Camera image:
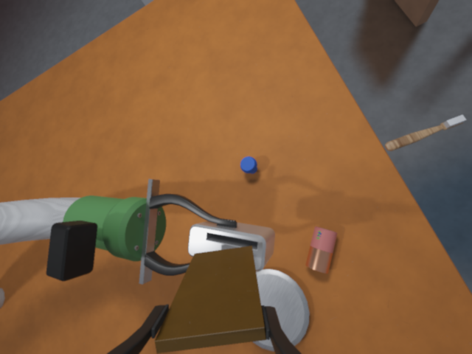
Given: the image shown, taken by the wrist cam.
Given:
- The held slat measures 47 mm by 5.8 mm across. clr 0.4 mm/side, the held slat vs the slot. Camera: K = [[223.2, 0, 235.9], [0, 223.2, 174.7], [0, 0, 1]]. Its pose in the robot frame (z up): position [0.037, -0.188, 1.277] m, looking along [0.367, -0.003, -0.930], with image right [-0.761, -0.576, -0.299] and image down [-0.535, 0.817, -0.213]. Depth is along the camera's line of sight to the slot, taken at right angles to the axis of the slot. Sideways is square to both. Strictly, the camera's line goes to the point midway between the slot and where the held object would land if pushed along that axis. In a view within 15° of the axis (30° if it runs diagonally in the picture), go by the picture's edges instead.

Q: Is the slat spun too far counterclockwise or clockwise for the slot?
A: Counterclockwise

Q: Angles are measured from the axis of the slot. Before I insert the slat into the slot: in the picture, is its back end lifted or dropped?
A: Dropped

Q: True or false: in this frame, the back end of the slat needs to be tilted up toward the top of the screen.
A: True

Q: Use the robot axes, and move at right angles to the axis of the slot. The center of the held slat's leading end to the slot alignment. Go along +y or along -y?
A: -y

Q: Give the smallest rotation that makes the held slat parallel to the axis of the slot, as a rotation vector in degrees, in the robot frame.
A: [-3, 21, -3]

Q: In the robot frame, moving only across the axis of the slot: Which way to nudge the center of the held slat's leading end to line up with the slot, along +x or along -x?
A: +x

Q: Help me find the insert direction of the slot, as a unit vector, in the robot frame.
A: [0.05, -0.13, -0.99]

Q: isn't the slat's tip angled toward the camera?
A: no

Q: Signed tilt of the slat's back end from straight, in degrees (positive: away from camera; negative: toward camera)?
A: -11°

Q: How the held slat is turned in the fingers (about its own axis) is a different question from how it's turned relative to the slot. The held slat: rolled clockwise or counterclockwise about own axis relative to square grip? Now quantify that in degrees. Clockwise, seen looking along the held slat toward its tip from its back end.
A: counterclockwise, 8°

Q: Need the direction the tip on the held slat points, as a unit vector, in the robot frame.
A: [0.40, -0.07, -0.91]

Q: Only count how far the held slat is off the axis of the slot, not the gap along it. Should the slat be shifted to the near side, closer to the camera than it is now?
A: Yes
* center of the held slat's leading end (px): (223, 252)
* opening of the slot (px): (230, 241)
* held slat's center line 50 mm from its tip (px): (218, 289)
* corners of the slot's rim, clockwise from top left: (207, 232), (257, 242), (256, 250), (206, 239)
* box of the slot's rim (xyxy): [206, 232, 257, 250]
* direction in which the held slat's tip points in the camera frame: [0.01, -0.08, 1.00]
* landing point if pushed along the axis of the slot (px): (230, 248)
